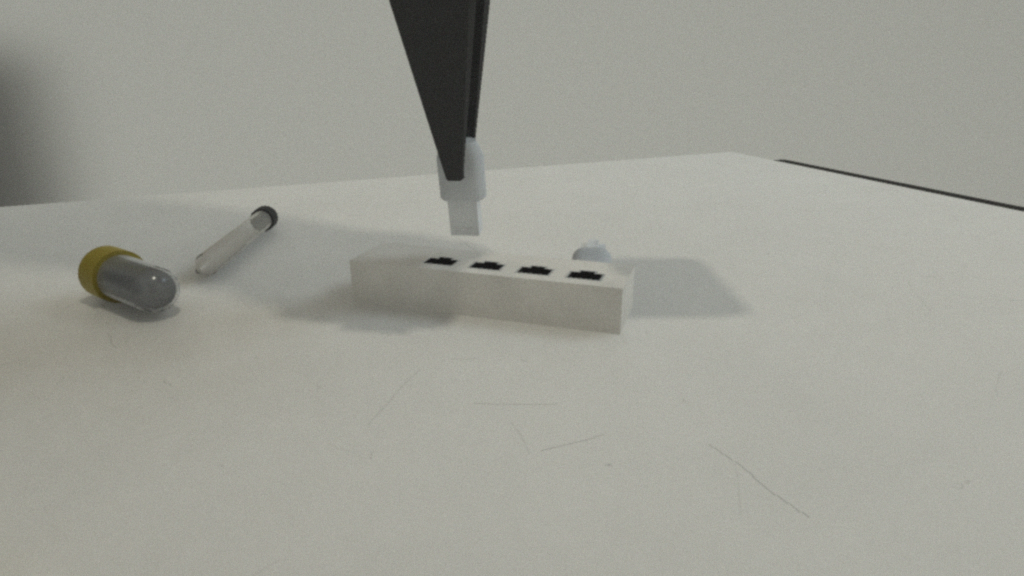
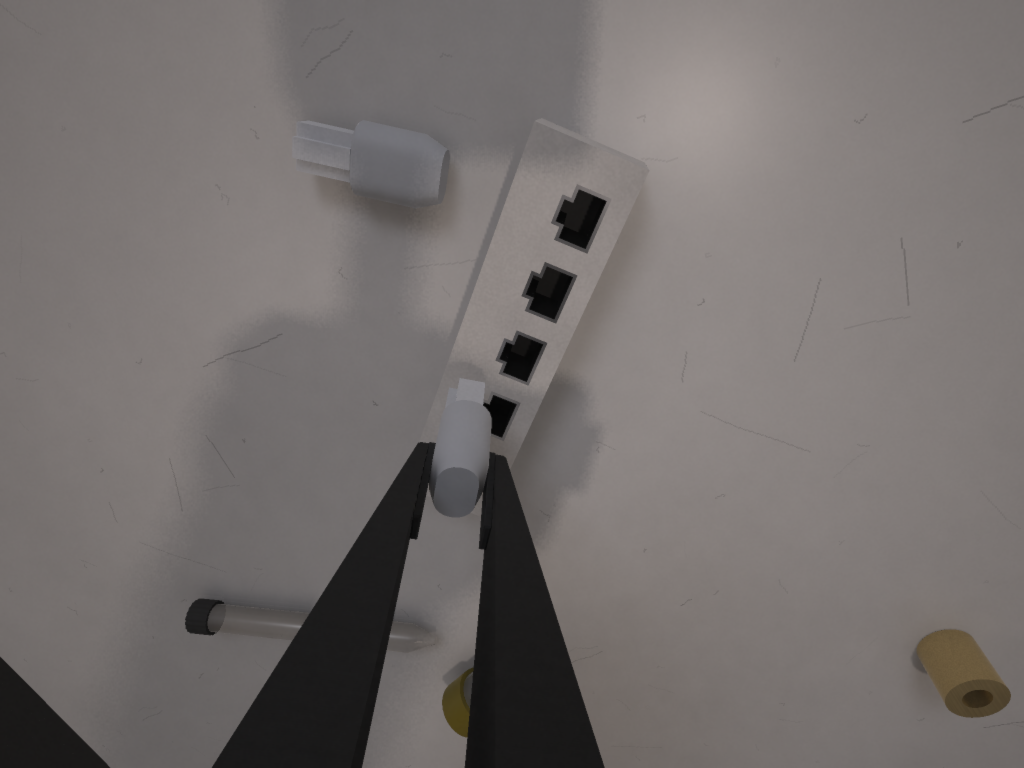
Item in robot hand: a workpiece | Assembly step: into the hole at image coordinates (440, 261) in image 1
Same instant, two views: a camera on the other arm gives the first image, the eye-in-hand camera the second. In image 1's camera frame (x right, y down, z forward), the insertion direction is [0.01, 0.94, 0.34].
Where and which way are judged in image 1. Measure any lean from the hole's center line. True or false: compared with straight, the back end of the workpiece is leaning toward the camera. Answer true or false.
true
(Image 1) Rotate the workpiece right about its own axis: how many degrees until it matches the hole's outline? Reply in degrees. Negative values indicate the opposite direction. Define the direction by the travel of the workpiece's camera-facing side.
-9
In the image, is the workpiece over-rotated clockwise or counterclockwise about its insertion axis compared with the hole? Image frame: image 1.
counterclockwise
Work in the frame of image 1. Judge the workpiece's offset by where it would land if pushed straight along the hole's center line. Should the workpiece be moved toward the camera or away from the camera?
toward the camera
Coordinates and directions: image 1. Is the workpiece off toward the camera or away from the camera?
away from the camera
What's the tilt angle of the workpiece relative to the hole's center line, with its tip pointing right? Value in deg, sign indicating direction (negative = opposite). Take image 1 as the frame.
3
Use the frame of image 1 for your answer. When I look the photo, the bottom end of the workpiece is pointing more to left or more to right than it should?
right
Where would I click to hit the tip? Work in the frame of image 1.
(467, 232)
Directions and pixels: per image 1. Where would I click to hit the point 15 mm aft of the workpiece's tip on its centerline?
(463, 197)
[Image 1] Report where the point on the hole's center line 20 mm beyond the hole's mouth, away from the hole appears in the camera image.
(438, 212)
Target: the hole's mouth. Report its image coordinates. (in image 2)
(497, 416)
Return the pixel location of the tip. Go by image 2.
(468, 398)
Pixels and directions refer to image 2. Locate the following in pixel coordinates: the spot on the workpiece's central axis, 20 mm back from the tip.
(462, 443)
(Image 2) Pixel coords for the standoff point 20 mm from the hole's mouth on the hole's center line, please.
(485, 455)
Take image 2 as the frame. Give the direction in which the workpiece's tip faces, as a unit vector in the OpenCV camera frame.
[0.00, -0.50, 0.87]
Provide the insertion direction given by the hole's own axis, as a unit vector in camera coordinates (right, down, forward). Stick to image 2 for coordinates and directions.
[0.13, -0.45, 0.88]
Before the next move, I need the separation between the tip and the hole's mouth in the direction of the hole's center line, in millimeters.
10.2
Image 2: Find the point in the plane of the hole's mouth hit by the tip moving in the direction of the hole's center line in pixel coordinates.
(476, 381)
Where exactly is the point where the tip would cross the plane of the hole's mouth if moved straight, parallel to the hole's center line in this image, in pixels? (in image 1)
(467, 256)
